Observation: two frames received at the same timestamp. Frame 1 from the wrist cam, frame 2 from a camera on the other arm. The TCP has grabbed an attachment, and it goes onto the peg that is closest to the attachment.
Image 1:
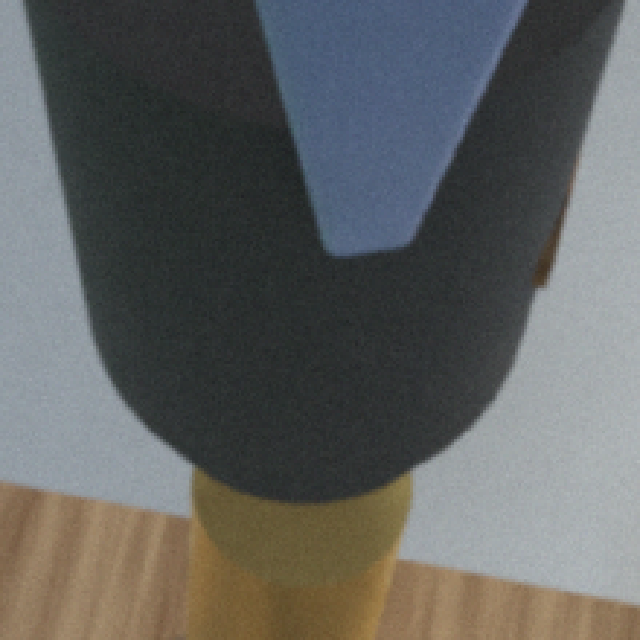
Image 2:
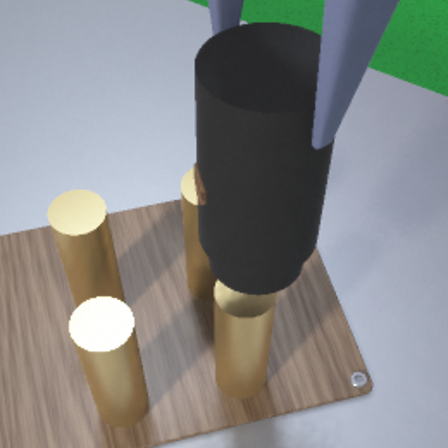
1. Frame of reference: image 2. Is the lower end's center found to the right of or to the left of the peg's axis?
Right
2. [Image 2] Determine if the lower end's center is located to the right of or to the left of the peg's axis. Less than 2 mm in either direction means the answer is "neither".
Right
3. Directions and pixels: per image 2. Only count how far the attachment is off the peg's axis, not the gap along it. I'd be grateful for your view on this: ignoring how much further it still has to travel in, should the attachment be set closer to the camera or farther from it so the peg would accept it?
farther
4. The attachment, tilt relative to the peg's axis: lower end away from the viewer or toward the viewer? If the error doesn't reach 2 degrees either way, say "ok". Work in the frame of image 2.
Toward
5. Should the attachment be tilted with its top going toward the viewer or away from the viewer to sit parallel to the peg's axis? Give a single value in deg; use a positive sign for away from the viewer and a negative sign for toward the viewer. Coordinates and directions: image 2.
-5.4
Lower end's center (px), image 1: (304, 344)
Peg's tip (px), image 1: (302, 483)
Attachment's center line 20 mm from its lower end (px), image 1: (310, 230)
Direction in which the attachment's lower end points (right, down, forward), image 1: [-0.02, 0.32, 0.95]
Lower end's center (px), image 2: (256, 259)
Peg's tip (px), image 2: (245, 291)
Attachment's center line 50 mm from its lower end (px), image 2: (266, 115)
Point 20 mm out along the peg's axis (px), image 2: (247, 253)
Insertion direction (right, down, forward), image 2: [0.00, 0.48, 0.87]
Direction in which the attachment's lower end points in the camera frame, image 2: [-0.01, 0.56, 0.83]
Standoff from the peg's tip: 20 mm
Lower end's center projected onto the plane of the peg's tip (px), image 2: (253, 297)
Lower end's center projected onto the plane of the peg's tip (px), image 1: (290, 451)
